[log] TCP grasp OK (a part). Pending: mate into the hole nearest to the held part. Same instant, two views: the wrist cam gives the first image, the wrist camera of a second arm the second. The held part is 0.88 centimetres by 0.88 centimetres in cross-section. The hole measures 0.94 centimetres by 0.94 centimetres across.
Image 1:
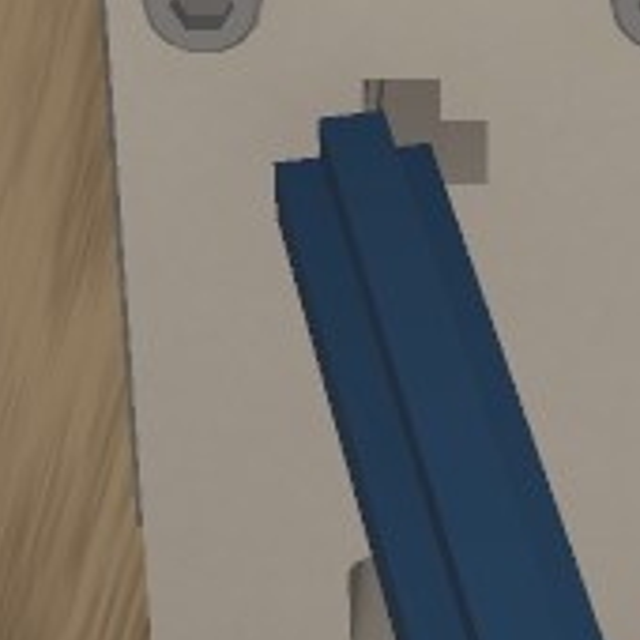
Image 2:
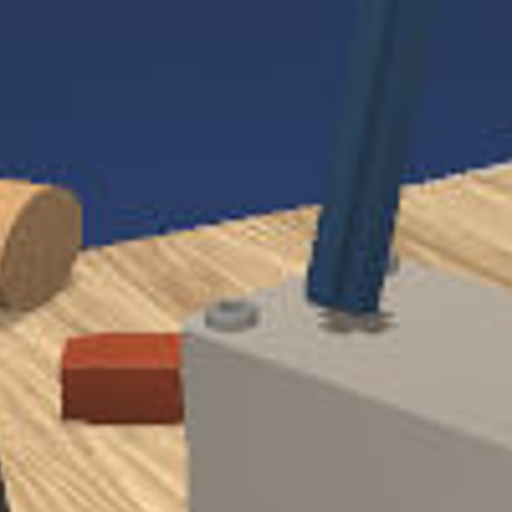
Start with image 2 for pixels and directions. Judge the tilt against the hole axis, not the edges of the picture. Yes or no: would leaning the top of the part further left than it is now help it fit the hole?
yes
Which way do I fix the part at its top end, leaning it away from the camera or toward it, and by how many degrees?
Toward the camera, 7.8°
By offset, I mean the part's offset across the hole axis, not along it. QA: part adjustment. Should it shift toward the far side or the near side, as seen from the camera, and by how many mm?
Far side, 1.9 mm
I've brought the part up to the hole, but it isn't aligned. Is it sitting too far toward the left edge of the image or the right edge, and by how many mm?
The left edge, 1.9 mm
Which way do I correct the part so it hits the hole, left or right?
right
